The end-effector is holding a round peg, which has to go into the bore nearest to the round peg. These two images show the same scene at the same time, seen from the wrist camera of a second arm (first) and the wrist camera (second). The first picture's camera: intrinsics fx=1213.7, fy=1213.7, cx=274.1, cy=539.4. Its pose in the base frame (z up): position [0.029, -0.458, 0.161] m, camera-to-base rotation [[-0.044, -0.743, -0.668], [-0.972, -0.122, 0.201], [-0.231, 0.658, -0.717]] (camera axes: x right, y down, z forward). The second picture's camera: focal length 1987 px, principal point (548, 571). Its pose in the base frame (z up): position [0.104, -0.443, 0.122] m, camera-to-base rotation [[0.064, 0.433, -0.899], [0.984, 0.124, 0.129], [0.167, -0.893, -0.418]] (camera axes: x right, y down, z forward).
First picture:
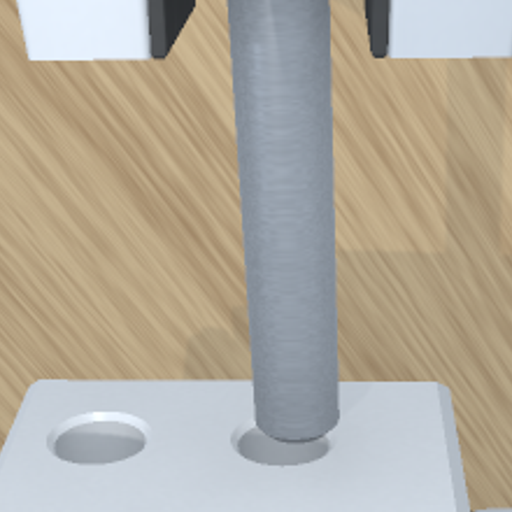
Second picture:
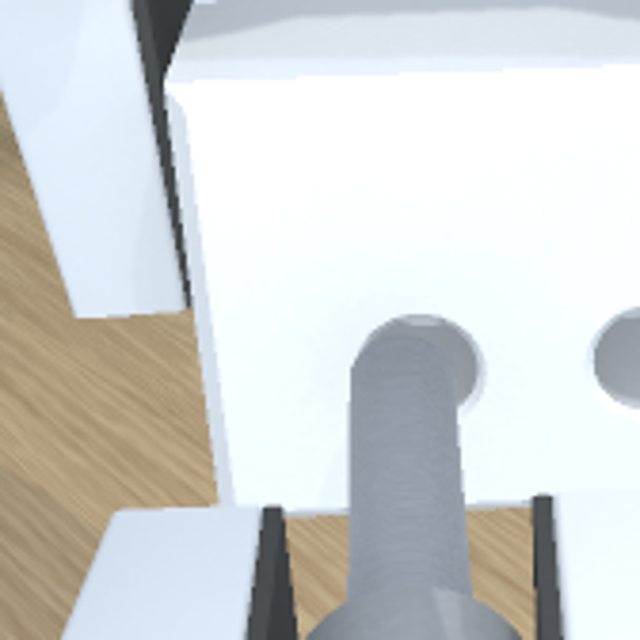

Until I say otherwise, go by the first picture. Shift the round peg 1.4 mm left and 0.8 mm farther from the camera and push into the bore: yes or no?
No. Swing the round peg's rear end 2.0° right, pivoting on its tip. Then make that move, and slide it straight in.
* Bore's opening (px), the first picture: (283, 438)
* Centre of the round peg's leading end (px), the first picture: (297, 427)
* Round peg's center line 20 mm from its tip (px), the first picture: (288, 224)
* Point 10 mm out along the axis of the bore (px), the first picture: (282, 344)
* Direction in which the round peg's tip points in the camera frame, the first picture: [0.05, 0.82, 0.56]
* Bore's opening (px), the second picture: (420, 373)
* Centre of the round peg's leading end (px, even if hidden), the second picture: (401, 374)
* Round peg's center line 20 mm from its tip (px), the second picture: (406, 509)
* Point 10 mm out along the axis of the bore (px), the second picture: (419, 435)
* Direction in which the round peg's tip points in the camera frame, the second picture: [-0.08, -0.55, 0.83]
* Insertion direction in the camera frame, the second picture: [-0.04, -0.54, 0.84]
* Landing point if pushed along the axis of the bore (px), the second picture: (402, 365)
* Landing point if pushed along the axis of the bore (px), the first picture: (297, 442)
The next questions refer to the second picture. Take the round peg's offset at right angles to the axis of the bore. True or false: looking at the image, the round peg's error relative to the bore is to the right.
False
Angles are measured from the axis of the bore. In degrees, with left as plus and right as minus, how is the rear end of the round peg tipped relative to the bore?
-2.1°
